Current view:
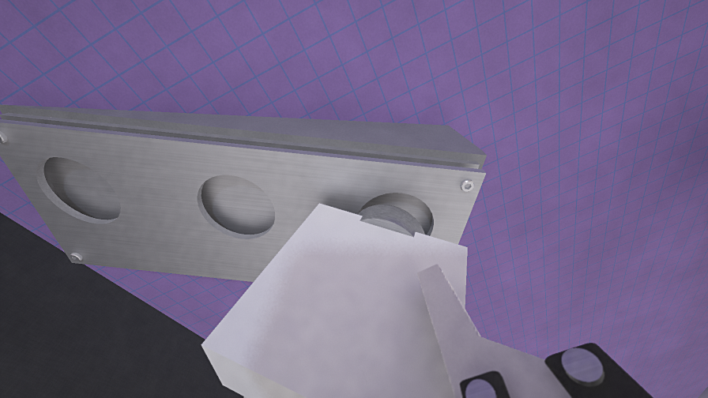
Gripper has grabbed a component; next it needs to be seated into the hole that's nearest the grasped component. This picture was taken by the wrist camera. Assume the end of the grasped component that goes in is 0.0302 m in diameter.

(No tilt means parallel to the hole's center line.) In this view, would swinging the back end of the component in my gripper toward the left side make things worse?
Yes
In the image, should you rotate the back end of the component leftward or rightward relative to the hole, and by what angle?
Rightward, 17°
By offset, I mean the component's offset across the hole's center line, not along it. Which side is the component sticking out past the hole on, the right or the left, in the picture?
left
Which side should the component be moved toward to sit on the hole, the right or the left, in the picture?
right
